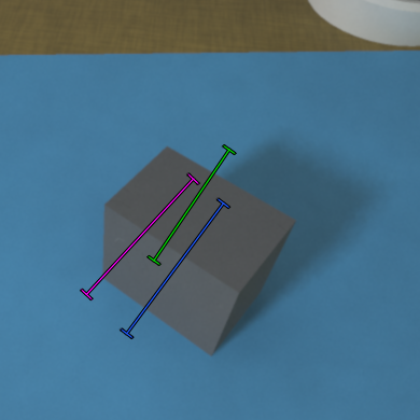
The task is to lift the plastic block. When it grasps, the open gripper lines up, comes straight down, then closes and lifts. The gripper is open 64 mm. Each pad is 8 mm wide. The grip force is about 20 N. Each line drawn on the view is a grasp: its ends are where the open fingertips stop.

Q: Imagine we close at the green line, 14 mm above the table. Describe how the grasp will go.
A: A finger hits the plastic block on the way in.
